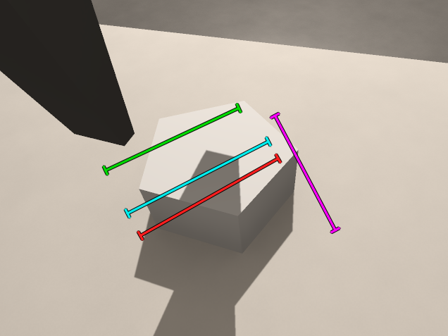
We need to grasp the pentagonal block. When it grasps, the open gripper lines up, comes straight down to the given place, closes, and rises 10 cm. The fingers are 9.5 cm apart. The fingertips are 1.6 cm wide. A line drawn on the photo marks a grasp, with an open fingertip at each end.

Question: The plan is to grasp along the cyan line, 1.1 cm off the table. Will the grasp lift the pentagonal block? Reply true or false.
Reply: true
